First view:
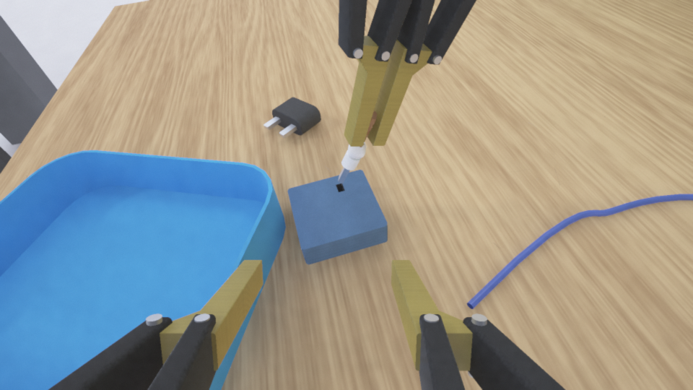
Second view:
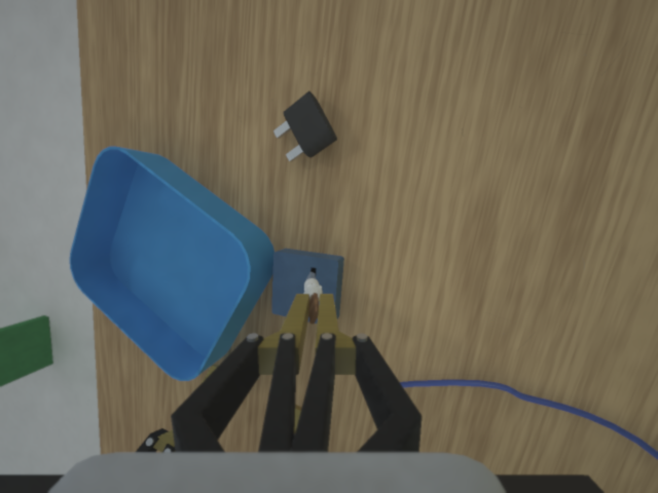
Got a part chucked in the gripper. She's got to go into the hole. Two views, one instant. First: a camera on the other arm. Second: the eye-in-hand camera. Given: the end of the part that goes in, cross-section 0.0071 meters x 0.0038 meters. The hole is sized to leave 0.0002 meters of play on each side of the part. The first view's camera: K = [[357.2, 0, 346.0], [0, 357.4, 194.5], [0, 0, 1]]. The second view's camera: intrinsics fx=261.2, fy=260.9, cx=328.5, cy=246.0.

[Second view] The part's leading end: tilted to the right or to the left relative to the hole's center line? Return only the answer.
Left
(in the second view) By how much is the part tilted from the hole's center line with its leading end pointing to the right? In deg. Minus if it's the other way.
-25
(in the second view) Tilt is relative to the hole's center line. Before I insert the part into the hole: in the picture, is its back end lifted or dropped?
Dropped
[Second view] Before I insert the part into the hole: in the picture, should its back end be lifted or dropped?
Lifted
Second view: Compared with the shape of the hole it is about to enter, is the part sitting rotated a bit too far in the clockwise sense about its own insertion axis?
Yes
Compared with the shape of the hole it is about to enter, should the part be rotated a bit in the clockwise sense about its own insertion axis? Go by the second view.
No
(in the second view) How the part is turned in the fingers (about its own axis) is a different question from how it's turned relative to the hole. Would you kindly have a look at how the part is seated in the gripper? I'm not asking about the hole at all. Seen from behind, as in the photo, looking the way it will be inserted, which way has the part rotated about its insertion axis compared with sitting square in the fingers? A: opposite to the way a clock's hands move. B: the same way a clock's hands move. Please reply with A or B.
B
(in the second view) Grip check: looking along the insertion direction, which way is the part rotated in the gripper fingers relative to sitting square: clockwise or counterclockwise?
Clockwise
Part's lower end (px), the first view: (340, 179)
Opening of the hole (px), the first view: (340, 187)
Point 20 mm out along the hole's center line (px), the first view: (337, 167)
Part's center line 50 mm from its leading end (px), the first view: (368, 125)
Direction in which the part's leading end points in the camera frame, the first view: [-0.36, 0.63, 0.69]
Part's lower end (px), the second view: (310, 276)
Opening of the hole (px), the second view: (313, 272)
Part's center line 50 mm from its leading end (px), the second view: (314, 310)
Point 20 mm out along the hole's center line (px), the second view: (303, 278)
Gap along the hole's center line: 8.4 mm
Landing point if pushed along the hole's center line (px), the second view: (314, 273)
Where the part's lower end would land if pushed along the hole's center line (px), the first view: (342, 188)
